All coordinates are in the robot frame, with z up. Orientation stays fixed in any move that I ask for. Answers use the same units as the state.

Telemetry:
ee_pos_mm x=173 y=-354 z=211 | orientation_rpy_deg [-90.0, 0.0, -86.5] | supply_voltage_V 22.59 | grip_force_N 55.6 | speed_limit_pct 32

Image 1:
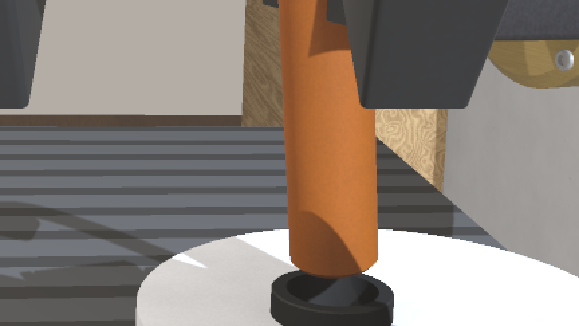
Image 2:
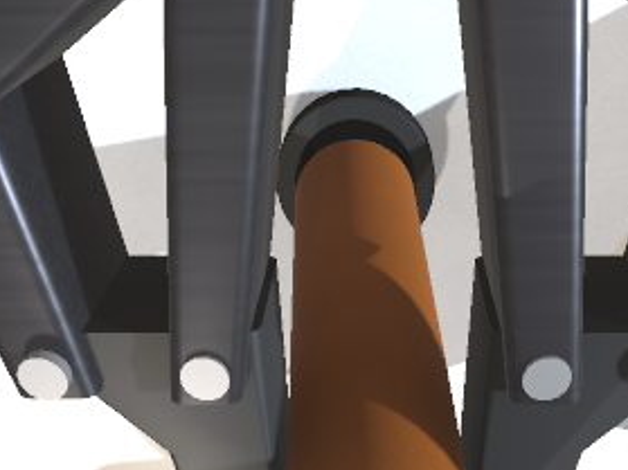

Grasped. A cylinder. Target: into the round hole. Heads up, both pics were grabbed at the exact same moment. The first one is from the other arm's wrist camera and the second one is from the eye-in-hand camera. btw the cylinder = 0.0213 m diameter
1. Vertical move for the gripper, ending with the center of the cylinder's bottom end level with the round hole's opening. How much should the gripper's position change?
x=0 y=0 z=-7
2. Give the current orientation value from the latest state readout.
[-90.0, 0.0, -86.5]
